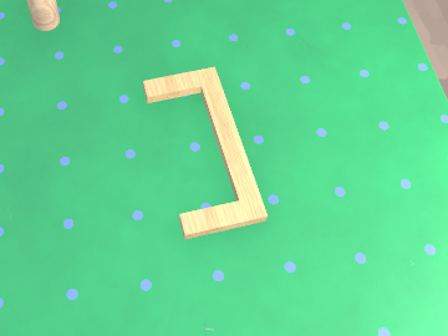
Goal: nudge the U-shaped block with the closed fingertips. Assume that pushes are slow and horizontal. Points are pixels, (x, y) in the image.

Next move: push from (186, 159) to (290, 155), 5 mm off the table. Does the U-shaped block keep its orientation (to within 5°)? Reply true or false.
false
